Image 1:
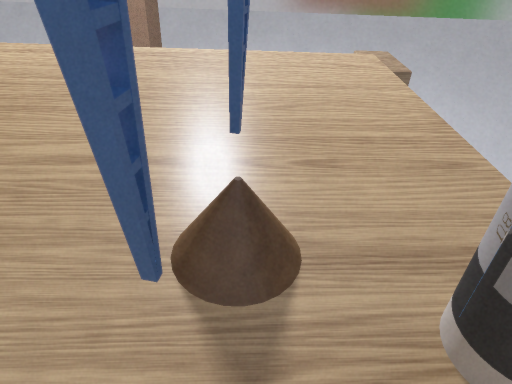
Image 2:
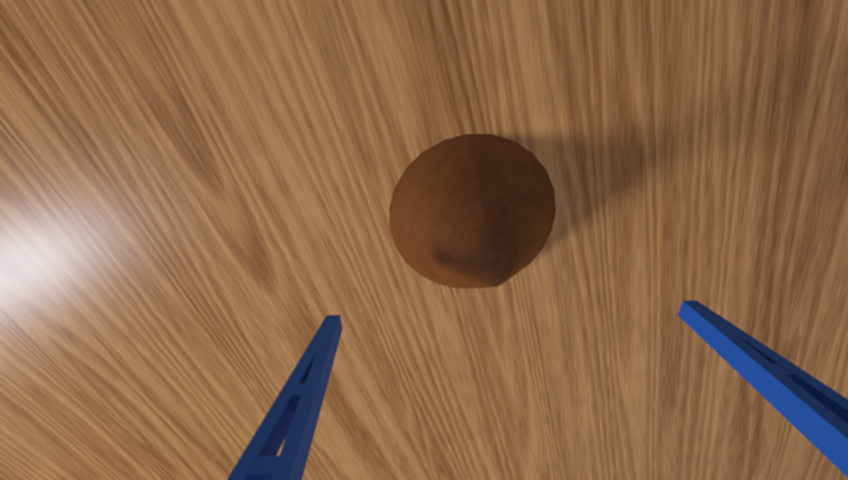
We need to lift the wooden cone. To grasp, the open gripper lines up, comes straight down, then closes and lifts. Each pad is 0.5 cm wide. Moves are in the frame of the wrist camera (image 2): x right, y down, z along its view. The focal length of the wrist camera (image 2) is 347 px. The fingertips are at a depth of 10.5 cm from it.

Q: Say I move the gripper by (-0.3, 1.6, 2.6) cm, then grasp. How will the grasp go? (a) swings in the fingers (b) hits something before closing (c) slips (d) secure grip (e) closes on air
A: e
